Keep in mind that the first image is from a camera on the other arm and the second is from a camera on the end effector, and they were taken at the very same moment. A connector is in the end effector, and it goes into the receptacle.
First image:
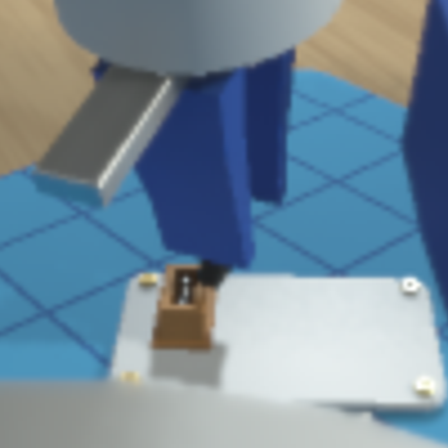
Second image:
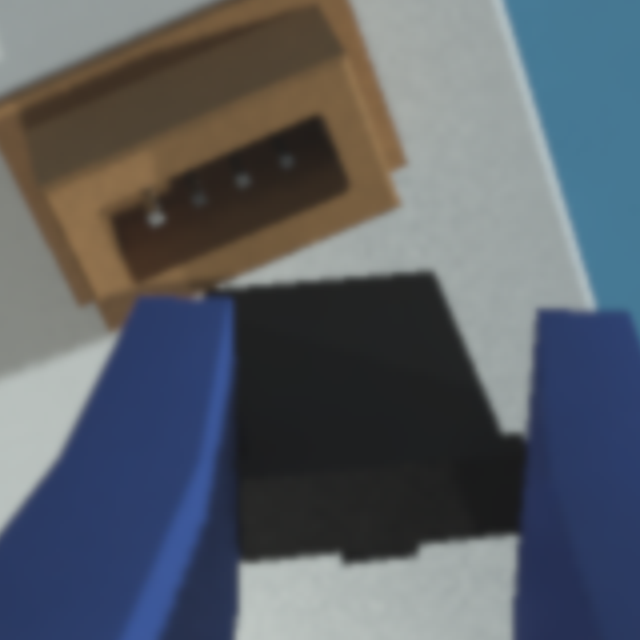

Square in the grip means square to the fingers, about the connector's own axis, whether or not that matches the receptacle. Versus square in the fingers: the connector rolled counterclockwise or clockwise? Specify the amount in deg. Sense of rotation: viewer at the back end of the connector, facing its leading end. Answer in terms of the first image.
1 degree clockwise

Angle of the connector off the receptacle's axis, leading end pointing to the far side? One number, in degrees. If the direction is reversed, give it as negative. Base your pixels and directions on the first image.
3

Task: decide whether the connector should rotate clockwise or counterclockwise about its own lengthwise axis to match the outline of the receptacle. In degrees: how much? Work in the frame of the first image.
20 degrees counterclockwise

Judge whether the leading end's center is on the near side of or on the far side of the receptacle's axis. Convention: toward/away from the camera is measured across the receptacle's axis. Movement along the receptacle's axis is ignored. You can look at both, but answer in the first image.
far side

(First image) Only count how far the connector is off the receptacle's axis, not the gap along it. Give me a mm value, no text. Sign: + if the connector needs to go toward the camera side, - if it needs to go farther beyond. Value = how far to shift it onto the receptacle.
2
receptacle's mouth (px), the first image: [184, 286]
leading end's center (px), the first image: [218, 271]
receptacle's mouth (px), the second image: [225, 200]
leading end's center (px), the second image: [319, 313]
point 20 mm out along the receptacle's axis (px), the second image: [285, 356]
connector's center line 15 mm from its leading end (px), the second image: [366, 454]
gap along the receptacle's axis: 3 mm
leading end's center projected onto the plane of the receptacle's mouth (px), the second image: [310, 293]
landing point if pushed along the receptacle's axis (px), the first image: [218, 281]

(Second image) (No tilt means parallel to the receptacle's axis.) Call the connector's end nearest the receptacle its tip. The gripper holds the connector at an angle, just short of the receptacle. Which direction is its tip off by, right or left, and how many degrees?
Right, 3 degrees

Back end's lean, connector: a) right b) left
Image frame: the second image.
b
